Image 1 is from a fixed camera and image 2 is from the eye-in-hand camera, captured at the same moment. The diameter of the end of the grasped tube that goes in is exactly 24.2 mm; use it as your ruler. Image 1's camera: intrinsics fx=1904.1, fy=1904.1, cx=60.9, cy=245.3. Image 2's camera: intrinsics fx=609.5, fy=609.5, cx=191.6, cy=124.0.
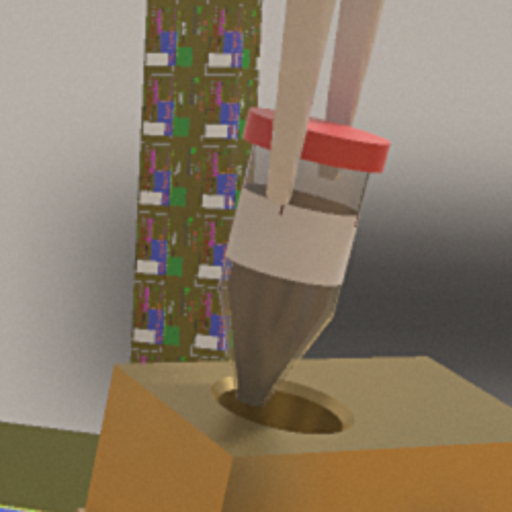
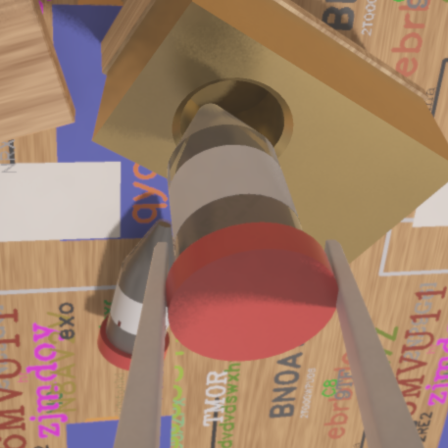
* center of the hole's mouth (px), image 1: (282, 404)
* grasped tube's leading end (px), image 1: (249, 401)
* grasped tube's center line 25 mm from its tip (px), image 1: (279, 285)
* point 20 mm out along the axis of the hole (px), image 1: (302, 314)
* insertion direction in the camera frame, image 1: [-0.18, 0.94, 0.28]
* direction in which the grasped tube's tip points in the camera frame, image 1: [-0.22, 0.96, 0.19]
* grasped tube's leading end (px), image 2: (209, 113)
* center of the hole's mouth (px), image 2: (232, 129)
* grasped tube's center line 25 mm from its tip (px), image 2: (224, 179)
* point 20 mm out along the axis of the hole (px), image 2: (236, 181)
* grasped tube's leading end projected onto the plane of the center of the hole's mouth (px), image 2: (209, 112)
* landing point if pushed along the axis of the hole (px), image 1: (249, 403)
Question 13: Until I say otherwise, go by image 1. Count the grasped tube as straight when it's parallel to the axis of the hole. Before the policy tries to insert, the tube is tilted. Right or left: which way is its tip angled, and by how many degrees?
Left, 2 degrees
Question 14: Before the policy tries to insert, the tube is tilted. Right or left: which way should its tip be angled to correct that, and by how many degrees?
Right, 2 degrees
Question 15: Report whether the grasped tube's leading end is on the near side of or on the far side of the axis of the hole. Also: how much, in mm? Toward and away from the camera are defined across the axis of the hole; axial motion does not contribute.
4.1 mm to the near side
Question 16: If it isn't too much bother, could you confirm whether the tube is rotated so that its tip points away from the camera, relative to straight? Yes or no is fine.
No
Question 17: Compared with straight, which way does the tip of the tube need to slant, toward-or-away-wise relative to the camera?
Away from the camera
